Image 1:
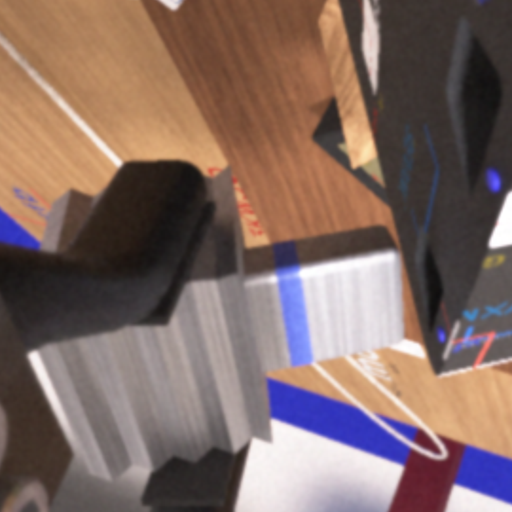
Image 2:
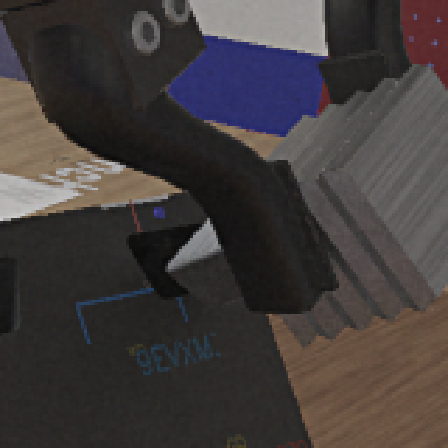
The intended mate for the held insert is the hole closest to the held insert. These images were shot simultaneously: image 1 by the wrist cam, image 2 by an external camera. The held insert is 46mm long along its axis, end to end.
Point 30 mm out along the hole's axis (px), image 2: (311, 205)
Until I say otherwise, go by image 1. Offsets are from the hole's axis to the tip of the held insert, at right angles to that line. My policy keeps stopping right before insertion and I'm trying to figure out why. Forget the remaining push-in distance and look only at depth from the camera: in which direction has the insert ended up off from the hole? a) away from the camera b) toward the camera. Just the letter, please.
a
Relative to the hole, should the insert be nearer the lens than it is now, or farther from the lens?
Nearer
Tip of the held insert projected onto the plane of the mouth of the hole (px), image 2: (191, 272)
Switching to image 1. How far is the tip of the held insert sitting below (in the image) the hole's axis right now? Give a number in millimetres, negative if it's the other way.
-1.1
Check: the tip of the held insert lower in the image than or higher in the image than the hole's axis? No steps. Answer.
Higher
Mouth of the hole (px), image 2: (175, 261)
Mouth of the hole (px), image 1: (427, 277)
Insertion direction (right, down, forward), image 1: [0.97, -0.16, 0.19]
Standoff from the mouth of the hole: 4.3 mm
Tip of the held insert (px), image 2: (209, 265)
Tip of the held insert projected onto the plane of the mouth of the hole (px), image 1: (421, 270)
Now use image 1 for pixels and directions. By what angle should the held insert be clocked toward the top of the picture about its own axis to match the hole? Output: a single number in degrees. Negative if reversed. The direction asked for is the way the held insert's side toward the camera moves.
-26
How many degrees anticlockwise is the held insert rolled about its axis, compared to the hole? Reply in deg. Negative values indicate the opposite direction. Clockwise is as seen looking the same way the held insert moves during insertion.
26
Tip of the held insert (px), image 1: (394, 275)
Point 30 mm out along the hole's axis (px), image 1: (217, 319)
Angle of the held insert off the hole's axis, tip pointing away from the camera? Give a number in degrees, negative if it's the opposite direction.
0
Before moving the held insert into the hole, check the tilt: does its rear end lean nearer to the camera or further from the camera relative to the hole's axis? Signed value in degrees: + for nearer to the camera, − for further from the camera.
0
